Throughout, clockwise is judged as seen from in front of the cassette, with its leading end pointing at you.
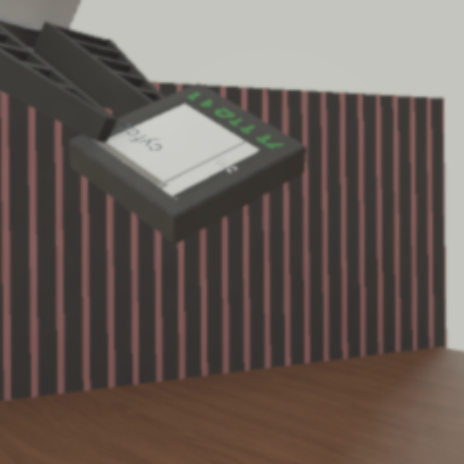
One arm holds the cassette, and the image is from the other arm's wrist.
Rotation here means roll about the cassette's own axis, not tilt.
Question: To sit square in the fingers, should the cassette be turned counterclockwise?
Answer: No

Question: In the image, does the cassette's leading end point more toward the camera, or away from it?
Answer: Toward
